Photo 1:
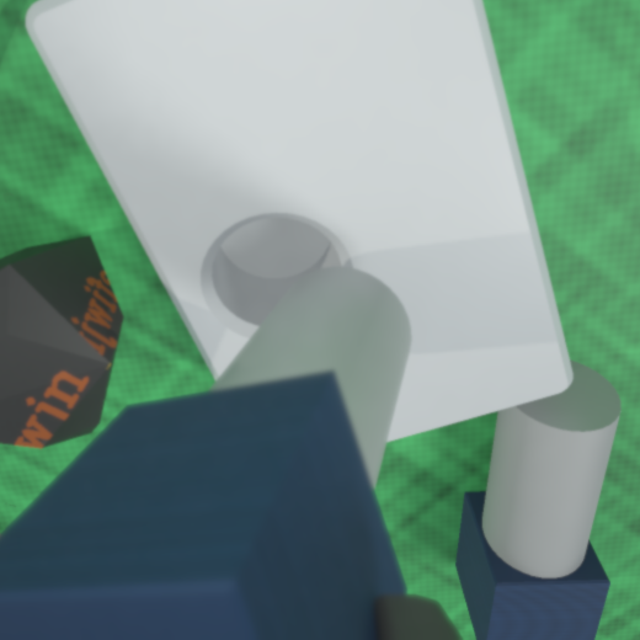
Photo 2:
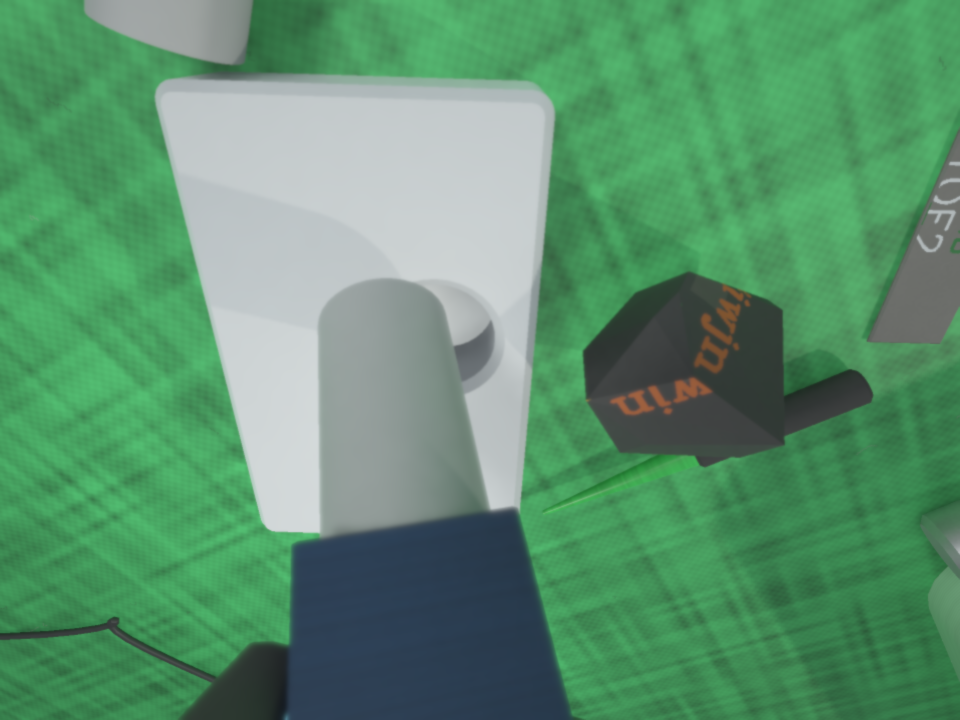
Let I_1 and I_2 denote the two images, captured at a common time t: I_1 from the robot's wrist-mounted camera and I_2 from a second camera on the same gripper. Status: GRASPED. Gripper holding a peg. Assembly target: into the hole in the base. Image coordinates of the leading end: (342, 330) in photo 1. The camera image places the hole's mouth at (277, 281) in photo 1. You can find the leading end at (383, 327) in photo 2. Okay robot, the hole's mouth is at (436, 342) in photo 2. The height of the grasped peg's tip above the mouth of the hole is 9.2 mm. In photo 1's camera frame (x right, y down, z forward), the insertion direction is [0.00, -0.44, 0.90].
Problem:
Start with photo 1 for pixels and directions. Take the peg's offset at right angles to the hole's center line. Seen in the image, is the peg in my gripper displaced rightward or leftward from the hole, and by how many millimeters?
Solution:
Rightward, 11 mm
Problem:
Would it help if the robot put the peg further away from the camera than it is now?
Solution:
No
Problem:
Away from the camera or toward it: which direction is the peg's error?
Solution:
Away from the camera.
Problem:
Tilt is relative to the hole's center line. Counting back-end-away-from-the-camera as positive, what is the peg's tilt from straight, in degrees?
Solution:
-15 degrees
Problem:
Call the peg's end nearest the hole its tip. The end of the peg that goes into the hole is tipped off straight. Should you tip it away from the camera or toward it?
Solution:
toward
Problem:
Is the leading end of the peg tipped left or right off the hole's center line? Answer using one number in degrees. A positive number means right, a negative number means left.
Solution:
17
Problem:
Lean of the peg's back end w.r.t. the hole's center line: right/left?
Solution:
Left
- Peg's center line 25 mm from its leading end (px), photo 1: (306, 403)
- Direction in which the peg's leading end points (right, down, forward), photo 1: [0.32, -0.22, 0.92]
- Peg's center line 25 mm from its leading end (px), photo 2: (397, 440)
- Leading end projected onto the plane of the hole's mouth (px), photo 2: (391, 305)
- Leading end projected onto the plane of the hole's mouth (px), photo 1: (337, 300)
